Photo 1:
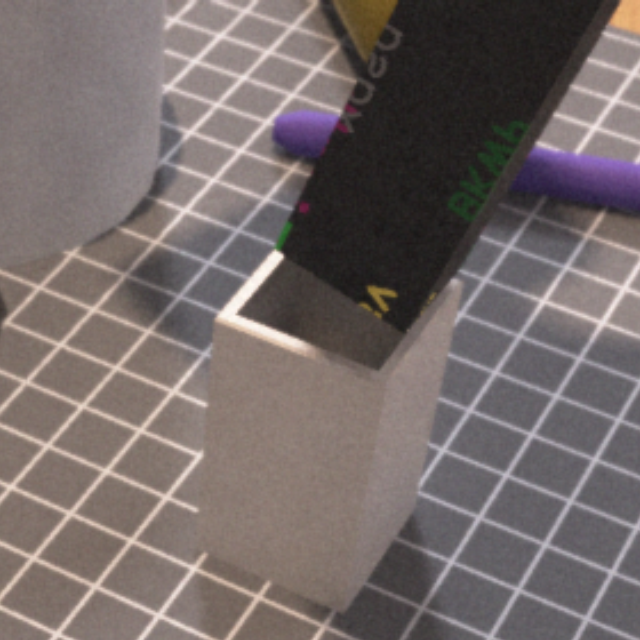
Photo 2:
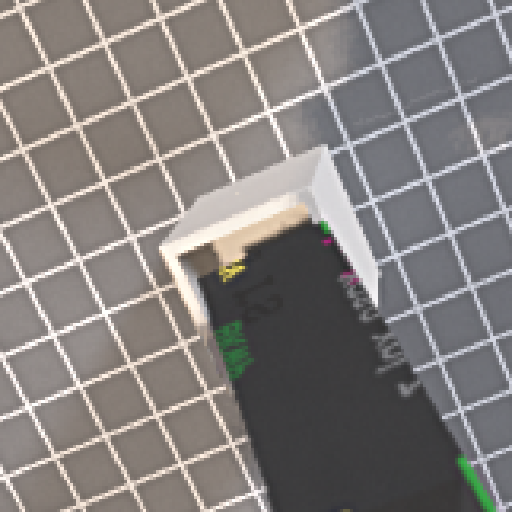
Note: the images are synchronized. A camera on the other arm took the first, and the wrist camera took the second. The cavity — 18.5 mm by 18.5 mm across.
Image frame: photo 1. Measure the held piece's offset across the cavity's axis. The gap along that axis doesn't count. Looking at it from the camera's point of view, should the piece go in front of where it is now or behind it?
front
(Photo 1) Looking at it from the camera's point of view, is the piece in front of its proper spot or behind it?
behind
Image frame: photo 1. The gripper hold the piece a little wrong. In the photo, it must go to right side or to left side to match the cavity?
Left side
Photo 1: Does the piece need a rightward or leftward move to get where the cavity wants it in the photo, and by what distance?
Leftward, 2.5 mm
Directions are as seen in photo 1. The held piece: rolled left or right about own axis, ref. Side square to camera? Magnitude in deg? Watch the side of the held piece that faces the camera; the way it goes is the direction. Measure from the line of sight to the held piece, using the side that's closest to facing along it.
Left, 8°
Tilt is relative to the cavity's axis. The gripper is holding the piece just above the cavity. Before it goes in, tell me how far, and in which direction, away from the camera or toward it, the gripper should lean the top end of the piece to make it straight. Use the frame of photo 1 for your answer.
4 degrees, toward the camera
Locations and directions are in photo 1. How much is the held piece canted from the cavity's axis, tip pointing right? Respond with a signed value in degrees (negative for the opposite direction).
-17
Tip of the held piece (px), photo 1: [368, 260]
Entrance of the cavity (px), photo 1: [340, 298]
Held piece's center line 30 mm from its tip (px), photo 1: [490, 40]
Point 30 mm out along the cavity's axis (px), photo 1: [375, 74]
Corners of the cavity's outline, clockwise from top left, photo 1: [305, 230], [444, 282], [378, 371], [234, 314]
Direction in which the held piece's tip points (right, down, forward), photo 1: [-0.32, 0.62, 0.71]
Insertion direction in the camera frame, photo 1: [-0.03, 0.65, 0.76]
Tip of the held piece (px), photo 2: [288, 306]
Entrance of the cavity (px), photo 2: [268, 293]
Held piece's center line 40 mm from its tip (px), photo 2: [357, 458]
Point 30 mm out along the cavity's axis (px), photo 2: [245, 356]
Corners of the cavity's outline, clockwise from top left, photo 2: [175, 255], [304, 202], [359, 329], [234, 380]
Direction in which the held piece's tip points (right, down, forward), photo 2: [-0.27, -0.47, 0.84]
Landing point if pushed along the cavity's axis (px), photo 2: [290, 297]
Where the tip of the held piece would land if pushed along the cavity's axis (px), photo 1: [363, 292]
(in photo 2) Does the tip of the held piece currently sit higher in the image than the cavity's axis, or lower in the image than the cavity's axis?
Lower
